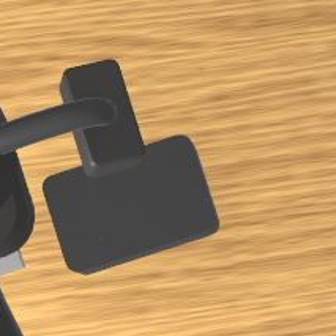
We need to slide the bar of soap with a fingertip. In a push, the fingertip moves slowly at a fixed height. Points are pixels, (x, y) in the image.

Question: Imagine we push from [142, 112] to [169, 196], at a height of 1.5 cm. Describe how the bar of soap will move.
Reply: It slides, and turns clockwise by about 35° (seen from above).
